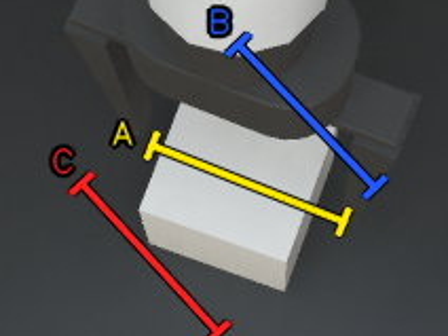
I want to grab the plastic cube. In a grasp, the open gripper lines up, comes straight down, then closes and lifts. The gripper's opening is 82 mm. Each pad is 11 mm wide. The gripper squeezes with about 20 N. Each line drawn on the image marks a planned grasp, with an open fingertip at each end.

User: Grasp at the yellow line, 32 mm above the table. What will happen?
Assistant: It's held firmly, and lifts cleanly.
